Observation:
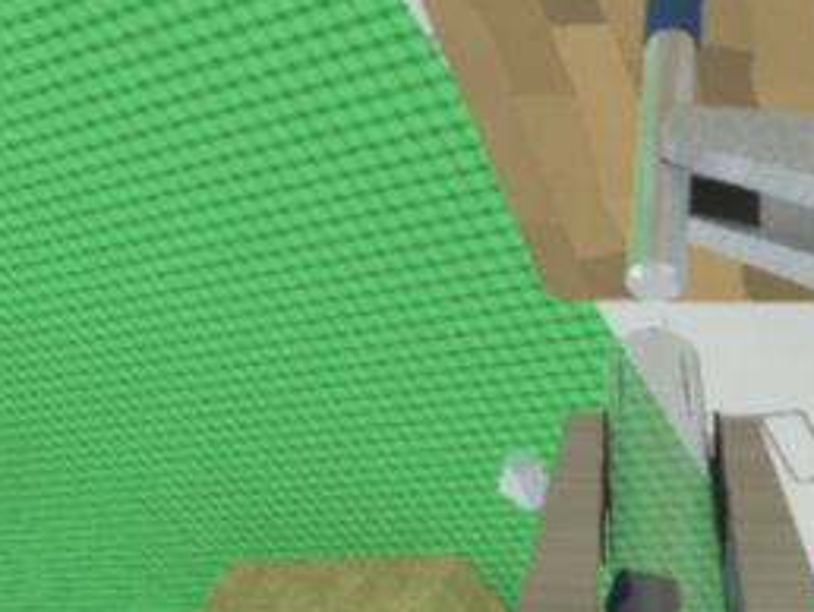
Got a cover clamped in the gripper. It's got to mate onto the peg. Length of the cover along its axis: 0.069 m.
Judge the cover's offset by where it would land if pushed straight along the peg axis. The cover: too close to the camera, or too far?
Too close
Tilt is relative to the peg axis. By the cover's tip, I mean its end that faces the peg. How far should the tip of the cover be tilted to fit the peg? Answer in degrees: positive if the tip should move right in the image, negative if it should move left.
+5°
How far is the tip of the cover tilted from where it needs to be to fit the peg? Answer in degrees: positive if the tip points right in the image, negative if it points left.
-5°
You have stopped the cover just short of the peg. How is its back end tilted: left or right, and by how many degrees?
Right, 5°
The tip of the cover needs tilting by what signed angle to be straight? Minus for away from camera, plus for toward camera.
+16°
